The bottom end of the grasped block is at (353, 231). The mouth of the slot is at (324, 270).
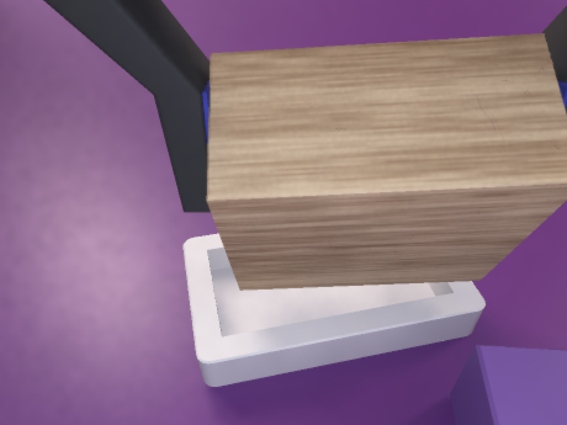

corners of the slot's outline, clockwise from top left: (206, 249), (406, 216), (454, 292), (221, 337)
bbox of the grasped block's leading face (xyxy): [239, 175, 479, 291]
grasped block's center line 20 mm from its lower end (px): (365, 183)
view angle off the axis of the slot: 44 degrees
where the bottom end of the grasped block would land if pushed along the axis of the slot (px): (349, 260)
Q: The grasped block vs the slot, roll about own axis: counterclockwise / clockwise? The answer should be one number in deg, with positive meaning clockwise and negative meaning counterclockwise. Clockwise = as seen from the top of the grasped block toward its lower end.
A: 12
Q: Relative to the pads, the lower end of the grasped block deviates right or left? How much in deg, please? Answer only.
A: 2 degrees right
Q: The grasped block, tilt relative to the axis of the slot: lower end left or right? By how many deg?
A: 2 degrees left
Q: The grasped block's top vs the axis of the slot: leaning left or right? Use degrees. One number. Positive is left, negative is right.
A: -2
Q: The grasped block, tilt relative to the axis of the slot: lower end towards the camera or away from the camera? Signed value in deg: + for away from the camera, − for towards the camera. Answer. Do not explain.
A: 22
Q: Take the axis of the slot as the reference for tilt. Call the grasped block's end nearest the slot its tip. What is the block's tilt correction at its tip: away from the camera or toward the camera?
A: The tip needs 22° toward the camera.
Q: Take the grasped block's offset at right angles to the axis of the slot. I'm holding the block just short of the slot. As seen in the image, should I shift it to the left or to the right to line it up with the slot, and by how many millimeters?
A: To the left, 6 mm
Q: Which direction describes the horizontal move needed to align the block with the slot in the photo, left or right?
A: Left
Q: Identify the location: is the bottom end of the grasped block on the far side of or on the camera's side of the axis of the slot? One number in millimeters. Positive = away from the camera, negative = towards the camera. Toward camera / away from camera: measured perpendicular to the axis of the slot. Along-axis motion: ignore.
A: 4
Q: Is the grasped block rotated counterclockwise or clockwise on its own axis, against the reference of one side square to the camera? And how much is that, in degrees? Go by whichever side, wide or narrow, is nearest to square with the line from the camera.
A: 17 degrees counterclockwise
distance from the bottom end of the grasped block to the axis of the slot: 7 mm
